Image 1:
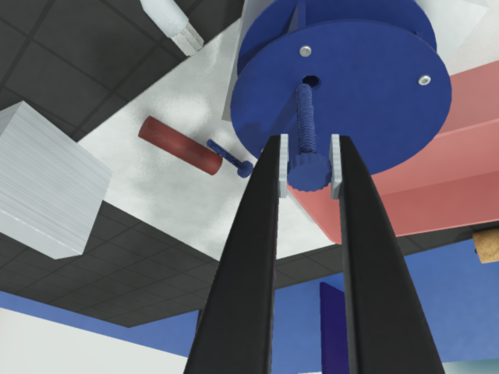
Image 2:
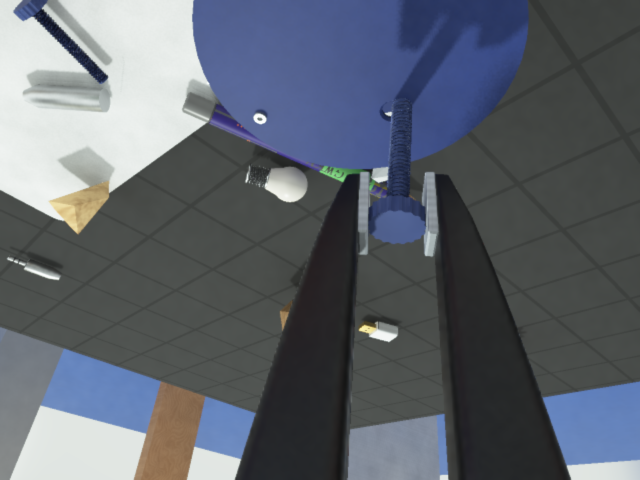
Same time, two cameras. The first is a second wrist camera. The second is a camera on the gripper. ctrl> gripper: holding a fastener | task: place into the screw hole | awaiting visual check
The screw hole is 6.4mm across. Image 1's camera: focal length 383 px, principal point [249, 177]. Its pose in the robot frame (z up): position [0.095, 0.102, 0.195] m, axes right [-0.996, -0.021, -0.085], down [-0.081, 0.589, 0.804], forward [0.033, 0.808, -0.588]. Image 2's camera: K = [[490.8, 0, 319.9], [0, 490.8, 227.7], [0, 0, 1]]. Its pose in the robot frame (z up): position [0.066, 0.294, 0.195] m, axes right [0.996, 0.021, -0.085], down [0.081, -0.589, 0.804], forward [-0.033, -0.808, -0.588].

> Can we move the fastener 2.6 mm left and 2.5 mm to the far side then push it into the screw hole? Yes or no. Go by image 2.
No. Tilt the fastener's tail end 2 degrees right, pivoting on its leading end. Then make that move, and slide it straight in.
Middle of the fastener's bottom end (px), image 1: [303, 89]
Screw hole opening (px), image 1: [310, 83]
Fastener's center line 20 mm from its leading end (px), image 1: [306, 125]
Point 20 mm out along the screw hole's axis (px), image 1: [310, 121]
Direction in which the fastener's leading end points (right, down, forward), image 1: [0.05, -0.78, 0.62]
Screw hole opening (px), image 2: [393, 111]
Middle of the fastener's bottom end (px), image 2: [402, 105]
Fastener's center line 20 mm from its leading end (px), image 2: [399, 156]
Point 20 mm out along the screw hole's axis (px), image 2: [393, 160]
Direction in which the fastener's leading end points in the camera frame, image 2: [0.12, -0.82, 0.55]
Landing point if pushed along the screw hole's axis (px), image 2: [402, 104]
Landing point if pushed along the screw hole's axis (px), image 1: [303, 88]
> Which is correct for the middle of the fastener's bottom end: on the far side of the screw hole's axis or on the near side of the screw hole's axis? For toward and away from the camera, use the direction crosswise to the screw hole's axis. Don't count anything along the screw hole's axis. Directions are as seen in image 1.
Far side
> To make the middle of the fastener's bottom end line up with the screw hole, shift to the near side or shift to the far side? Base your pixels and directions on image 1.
Near side
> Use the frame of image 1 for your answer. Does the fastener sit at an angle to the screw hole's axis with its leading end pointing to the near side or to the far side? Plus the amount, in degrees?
2 degrees to the far side
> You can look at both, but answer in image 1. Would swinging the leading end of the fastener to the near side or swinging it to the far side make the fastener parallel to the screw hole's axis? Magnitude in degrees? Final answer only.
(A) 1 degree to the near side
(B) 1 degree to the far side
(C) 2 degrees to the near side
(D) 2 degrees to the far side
C
